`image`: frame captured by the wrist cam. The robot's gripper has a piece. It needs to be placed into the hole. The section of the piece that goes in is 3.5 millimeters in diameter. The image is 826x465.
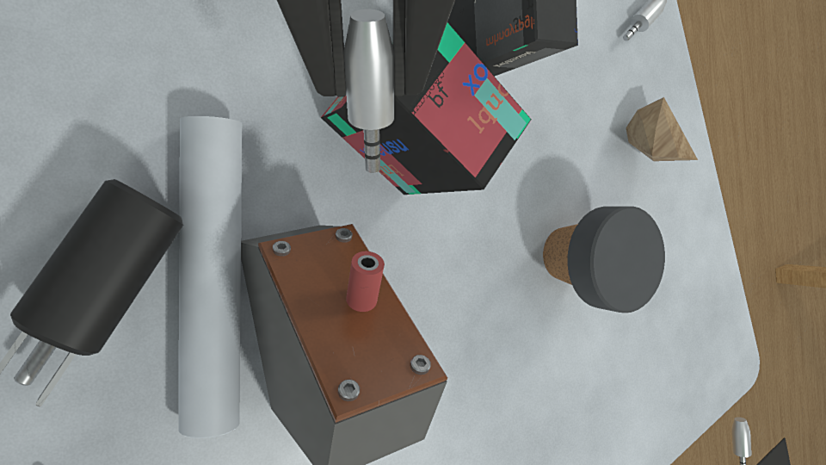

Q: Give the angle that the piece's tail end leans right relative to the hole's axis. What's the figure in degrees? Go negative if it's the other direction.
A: -8.9
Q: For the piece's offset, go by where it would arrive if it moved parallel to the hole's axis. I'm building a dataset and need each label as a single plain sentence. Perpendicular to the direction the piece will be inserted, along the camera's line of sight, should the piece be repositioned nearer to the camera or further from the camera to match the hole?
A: It should be repositioned nearer to the camera.
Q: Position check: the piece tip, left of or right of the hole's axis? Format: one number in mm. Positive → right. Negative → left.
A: -2.6
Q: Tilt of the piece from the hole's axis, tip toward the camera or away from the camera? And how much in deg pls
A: away, 1.4 degrees
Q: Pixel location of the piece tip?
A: (373, 170)
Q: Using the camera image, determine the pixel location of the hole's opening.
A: (368, 262)
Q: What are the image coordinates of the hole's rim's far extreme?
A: (368, 257)
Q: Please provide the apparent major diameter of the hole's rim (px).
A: 15 px
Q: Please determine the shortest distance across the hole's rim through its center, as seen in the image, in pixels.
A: 10 px
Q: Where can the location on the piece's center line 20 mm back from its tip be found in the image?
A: (370, 92)
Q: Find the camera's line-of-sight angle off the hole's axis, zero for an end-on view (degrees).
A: 45.1 degrees
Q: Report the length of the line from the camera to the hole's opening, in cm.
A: 14.4 cm
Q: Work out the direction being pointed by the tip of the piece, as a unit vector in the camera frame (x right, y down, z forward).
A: [-0.02, 0.74, 0.68]
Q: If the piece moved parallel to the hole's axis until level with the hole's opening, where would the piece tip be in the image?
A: (359, 256)
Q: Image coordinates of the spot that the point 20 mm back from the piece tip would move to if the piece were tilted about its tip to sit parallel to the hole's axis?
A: (385, 92)
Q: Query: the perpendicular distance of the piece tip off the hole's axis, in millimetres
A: 3.2 mm
